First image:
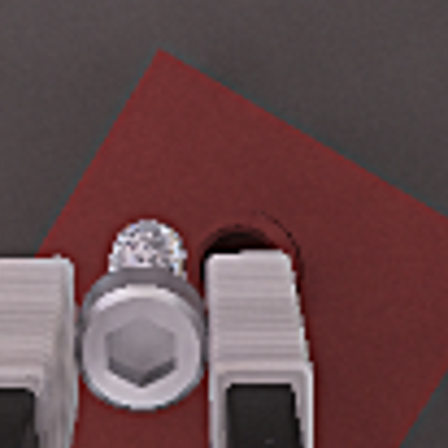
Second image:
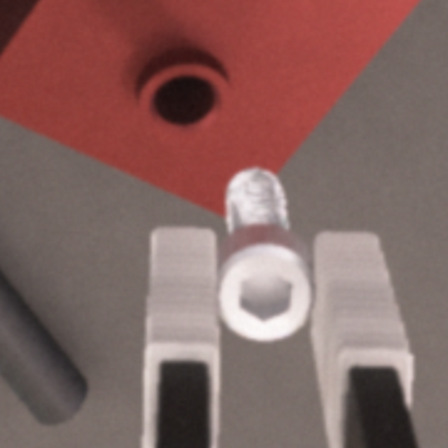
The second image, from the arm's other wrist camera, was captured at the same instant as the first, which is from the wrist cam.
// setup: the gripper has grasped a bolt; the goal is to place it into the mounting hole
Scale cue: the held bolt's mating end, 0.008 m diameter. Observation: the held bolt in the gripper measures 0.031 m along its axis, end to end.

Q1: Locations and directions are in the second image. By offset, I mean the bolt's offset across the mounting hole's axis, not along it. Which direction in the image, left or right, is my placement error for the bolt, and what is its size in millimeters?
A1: Right, 7.0 mm
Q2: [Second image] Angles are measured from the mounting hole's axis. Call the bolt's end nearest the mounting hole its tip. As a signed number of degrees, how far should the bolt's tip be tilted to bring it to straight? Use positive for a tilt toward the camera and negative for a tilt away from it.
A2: +18.0°
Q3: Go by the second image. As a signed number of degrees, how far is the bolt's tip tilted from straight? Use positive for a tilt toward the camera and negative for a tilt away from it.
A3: -18.0°
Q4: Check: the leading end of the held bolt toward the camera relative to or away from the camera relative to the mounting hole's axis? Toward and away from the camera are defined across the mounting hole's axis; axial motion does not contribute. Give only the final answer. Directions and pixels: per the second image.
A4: away
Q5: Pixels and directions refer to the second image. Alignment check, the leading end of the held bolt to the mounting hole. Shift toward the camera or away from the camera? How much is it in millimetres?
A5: 3.7 mm toward
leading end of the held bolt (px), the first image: (148, 254)
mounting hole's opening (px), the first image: (237, 270)
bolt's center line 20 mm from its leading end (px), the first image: (144, 314)
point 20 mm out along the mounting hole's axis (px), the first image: (217, 273)
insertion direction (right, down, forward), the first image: [0.15, 0.00, 0.99]
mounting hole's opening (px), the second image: (185, 104)
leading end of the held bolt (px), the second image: (254, 194)
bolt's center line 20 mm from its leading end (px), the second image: (261, 256)
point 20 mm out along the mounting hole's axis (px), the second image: (202, 190)
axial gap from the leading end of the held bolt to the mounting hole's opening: 18.7 mm
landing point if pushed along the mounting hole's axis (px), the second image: (235, 113)
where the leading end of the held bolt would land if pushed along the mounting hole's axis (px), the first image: (173, 253)
